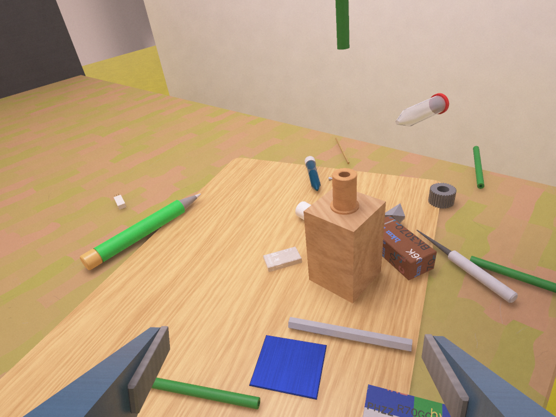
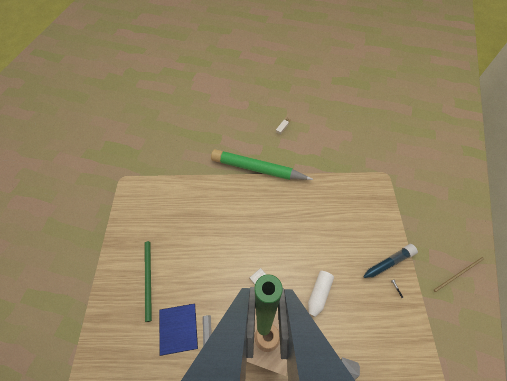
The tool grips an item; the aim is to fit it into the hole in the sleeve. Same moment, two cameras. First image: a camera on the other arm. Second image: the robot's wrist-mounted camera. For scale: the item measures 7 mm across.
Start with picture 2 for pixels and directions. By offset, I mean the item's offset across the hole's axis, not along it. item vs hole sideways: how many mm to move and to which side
4.3 mm, right
